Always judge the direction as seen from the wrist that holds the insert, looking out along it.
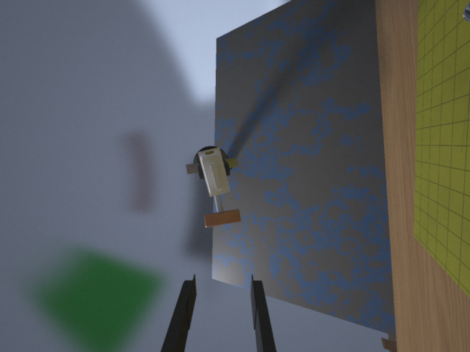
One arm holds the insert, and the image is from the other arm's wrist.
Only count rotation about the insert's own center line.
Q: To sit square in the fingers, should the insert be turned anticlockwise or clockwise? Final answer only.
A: anticlockwise
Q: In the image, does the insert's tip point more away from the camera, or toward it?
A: toward
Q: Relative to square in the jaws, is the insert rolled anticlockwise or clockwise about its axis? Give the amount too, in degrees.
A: 6 deg clockwise
